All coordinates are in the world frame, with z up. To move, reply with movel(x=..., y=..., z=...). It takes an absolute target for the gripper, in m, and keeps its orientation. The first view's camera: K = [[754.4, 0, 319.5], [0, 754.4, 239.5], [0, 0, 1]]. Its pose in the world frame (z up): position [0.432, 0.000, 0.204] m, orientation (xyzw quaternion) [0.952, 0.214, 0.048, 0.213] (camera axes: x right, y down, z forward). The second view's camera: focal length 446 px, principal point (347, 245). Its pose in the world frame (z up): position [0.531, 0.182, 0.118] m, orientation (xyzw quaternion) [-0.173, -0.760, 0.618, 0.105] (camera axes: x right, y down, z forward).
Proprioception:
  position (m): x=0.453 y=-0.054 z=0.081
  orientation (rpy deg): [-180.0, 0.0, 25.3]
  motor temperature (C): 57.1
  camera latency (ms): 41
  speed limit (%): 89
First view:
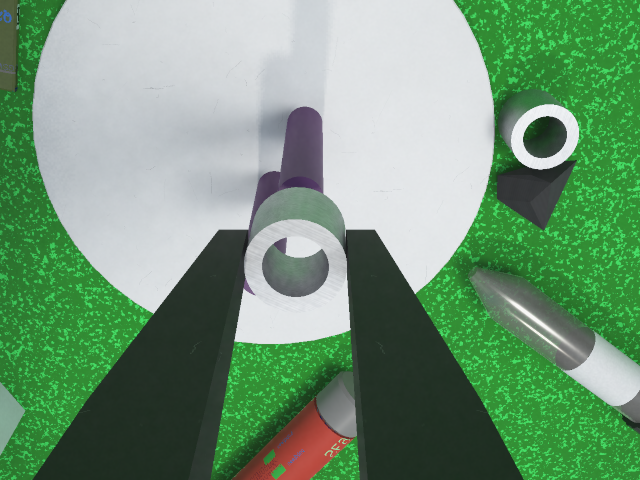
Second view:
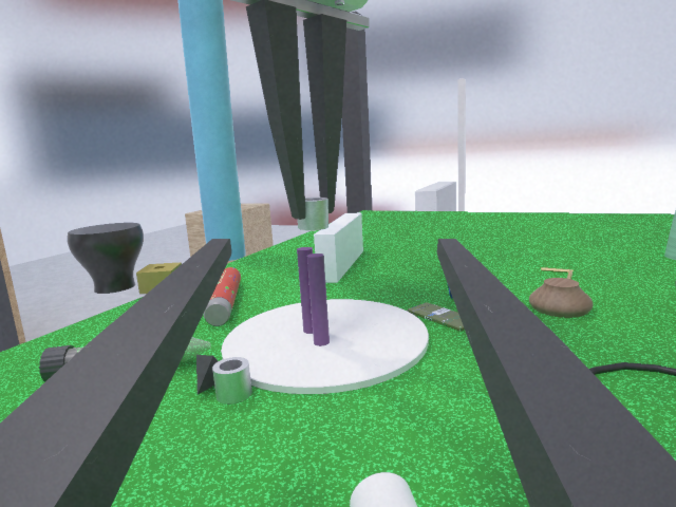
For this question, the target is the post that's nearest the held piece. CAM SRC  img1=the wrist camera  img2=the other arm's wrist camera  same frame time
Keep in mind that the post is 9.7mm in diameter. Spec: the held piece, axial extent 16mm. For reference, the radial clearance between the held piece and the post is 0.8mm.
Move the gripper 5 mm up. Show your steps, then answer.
Now at x=0.453 y=-0.054 z=0.081
Move by x=0.000 y=0.000 z=0.005
x: 0.453 + 0.000 = 0.453
y: -0.054 + 0.000 = -0.054
z: 0.081 + 0.005 = 0.086
Answer: movel(x=0.453, y=-0.054, z=0.086)
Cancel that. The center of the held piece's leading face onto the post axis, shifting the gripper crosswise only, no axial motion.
movel(x=0.453, y=-0.054, z=0.081)
